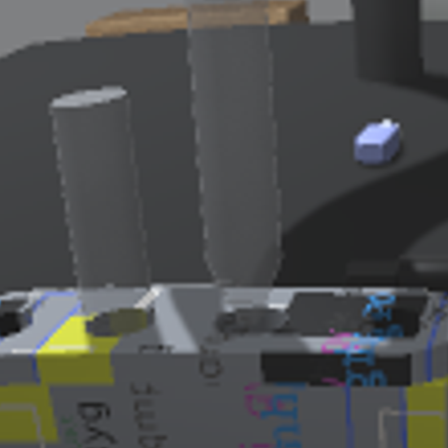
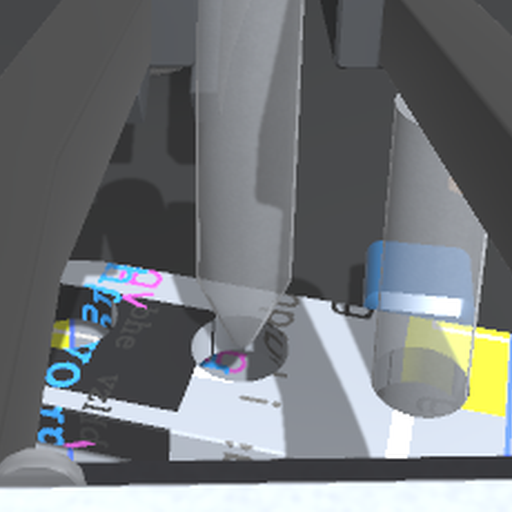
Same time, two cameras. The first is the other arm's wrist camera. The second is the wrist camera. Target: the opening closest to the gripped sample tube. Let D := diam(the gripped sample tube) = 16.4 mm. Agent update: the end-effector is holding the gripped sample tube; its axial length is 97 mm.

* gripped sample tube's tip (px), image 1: (249,323)
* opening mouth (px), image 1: (251,320)
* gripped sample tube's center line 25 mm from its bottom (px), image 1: (241,214)
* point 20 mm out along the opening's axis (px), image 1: (243,236)
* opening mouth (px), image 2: (240,347)
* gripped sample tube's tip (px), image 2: (242,338)
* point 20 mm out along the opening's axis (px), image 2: (243,251)
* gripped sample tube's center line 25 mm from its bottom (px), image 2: (244,225)
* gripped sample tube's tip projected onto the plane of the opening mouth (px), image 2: (242,339)
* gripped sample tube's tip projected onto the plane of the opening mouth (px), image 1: (249,324)
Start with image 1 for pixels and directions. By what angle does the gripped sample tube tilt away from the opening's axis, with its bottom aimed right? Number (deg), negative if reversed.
-1.0
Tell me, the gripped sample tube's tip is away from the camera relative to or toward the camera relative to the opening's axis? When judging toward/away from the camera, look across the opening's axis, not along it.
toward
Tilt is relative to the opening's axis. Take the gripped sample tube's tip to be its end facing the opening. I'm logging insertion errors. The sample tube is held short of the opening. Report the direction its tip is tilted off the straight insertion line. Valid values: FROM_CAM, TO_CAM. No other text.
TO_CAM
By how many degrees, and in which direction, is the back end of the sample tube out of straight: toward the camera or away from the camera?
4.4°, away from the camera
